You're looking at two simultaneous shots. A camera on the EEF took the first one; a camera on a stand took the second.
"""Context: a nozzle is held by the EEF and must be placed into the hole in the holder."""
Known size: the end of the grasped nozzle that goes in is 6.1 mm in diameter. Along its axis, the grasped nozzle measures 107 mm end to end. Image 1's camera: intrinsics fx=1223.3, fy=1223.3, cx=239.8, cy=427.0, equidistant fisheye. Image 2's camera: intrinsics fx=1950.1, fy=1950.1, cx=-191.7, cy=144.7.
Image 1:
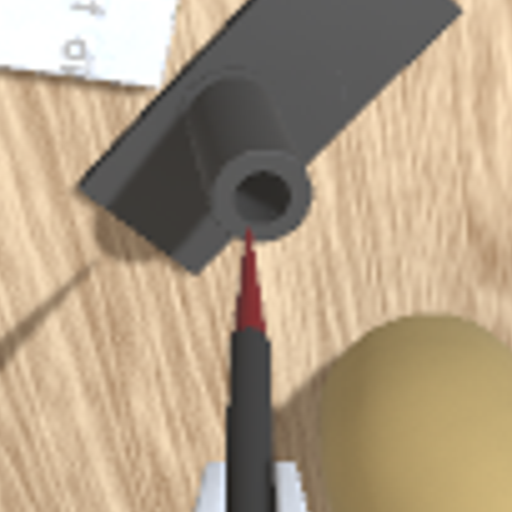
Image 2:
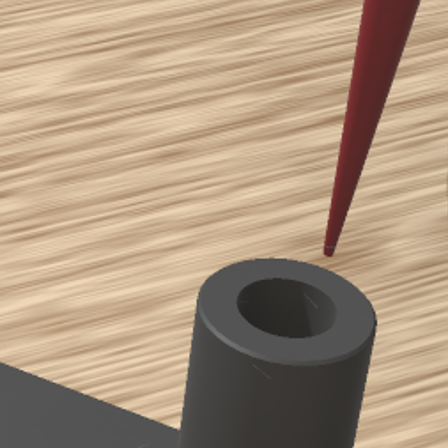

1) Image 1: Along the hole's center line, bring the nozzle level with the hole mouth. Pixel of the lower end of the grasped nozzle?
[240, 206]
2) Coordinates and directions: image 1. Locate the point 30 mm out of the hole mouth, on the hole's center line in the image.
[289, 268]
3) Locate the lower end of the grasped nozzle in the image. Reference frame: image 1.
[248, 231]
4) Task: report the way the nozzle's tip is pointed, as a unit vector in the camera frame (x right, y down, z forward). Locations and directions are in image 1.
[0.00, -0.57, 0.82]
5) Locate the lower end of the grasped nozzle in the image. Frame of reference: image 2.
[328, 253]
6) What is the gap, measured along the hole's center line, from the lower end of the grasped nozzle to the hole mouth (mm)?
11 mm
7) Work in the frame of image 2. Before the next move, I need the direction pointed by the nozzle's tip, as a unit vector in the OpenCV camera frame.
[0.00, 0.75, 0.66]
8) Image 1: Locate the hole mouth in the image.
[262, 198]
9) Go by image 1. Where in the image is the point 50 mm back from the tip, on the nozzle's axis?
[249, 368]
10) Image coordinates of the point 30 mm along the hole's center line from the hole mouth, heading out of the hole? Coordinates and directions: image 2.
[321, 92]
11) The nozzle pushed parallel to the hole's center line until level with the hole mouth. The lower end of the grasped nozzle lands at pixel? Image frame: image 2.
[315, 328]
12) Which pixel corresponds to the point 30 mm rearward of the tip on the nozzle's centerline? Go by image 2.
[379, 48]
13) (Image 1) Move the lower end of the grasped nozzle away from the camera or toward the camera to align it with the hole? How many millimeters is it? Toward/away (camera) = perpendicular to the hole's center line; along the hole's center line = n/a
0 mm
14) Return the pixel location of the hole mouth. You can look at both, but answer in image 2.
[286, 307]
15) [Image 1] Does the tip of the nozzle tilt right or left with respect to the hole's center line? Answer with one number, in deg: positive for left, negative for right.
-8
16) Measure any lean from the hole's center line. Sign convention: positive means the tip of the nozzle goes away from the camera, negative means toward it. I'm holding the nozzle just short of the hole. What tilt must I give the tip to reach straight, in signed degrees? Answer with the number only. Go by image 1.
-4
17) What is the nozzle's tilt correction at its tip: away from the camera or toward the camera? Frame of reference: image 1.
The tip needs 4° toward the camera.
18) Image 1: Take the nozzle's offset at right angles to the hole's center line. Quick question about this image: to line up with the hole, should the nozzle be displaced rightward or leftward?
It should be displaced rightward.
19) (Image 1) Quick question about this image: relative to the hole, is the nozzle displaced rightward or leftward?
It's displaced leftward.
